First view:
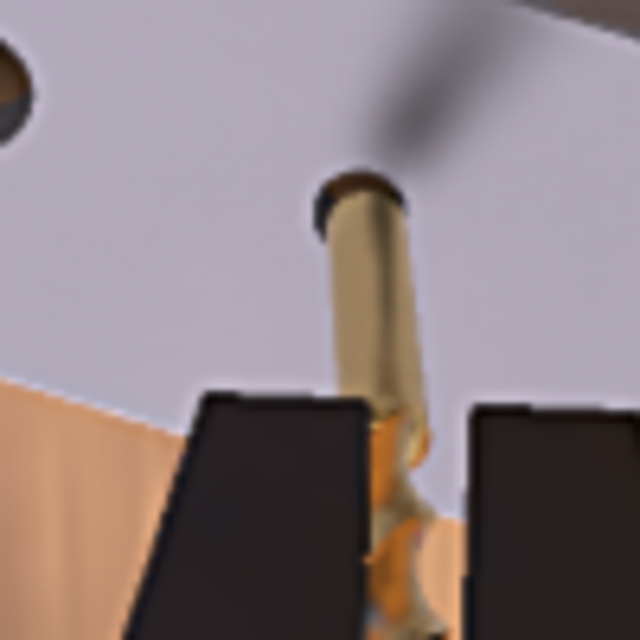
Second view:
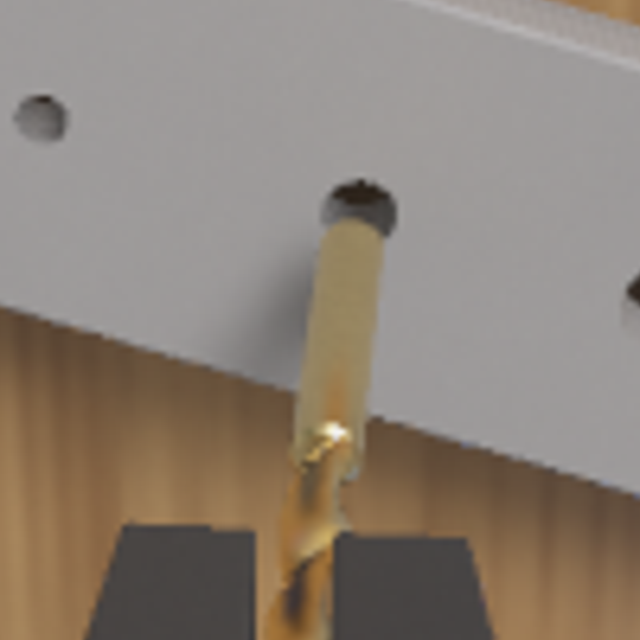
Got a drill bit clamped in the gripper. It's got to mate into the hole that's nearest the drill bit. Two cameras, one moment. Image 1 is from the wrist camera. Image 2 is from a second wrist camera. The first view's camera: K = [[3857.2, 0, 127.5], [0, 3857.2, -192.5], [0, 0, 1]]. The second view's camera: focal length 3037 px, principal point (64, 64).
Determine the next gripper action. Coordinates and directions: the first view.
Swing the drill bit's back end 3° left and 2° away from the camera, pivoting on its leading end. Move the drill bit 0.7 mm away from the camera. Then slide it straight in.
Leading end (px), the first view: (367, 227)
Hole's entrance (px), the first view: (359, 214)
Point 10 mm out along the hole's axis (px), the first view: (353, 302)
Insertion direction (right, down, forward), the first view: [0.09, -0.31, 0.95]
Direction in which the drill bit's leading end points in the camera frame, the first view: [0.03, -0.28, 0.96]
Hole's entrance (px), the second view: (359, 215)
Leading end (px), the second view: (352, 246)
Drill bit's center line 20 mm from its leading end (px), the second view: (329, 425)
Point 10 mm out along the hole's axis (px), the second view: (359, 292)
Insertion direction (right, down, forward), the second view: [0.09, -0.40, 0.91]
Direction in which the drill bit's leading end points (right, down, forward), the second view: [0.15, -0.43, 0.89]
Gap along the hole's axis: 2.9 mm
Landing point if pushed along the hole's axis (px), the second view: (351, 224)
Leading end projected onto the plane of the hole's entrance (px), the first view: (368, 202)
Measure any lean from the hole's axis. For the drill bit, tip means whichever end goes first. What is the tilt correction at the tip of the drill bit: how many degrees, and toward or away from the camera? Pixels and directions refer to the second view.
2° away from the camera
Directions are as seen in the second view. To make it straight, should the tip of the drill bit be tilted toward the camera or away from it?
The tip should be tilted 2° away from the camera.
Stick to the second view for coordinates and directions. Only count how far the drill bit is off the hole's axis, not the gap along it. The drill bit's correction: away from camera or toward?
Toward the camera.
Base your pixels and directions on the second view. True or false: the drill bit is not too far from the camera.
False
